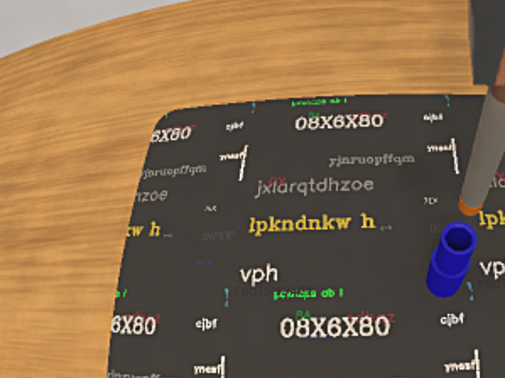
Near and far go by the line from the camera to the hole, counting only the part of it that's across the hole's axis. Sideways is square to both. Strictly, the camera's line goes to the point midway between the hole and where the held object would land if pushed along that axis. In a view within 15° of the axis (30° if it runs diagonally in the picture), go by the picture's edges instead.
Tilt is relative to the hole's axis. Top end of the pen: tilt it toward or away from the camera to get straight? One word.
away
